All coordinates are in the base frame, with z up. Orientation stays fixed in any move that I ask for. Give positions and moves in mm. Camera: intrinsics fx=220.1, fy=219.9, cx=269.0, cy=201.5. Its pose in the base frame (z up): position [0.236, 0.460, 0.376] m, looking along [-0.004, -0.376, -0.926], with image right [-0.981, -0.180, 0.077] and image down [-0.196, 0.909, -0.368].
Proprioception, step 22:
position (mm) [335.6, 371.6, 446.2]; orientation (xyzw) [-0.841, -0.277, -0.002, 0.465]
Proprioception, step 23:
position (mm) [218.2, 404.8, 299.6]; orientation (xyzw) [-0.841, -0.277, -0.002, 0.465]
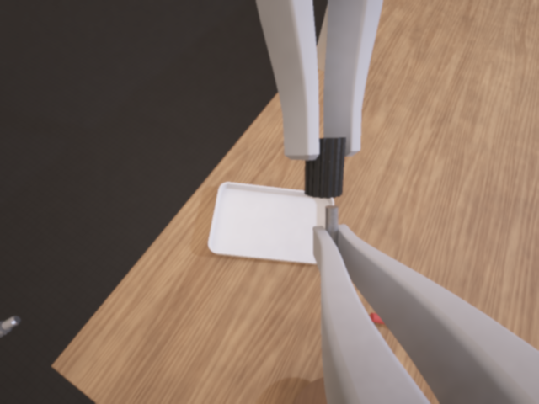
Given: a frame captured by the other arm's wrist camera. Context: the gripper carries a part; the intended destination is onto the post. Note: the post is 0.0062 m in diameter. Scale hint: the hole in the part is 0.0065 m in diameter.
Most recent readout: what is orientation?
[-0.841, -0.277, -0.002, 0.465]
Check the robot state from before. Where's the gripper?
[218.2, 404.8, 299.6]
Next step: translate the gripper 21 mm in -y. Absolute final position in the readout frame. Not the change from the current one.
[218.2, 383.8, 299.6]
